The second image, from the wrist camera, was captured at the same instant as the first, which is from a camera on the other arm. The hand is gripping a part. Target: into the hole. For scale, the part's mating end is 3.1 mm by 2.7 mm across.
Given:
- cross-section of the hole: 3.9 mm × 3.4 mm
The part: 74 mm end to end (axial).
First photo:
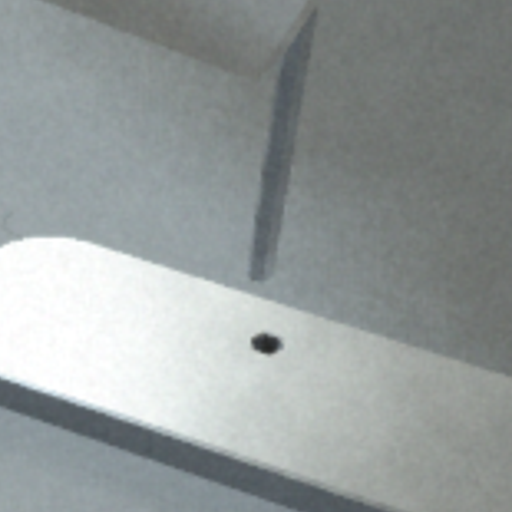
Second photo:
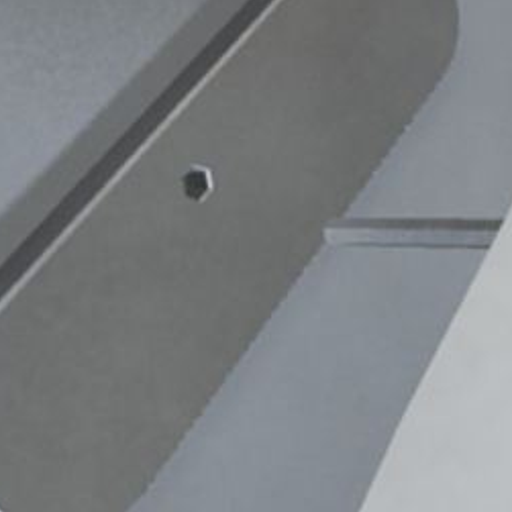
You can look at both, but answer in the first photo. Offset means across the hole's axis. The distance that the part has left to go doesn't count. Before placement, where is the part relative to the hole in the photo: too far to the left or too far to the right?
It's too far to the left.

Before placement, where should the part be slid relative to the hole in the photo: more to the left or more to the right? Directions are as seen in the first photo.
It should be slid more to the right.

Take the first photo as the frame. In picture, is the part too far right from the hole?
No

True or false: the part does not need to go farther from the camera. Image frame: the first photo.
False

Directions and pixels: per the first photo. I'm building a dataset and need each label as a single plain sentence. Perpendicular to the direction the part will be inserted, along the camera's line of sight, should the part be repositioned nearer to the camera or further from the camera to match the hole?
It should be repositioned further from the camera.
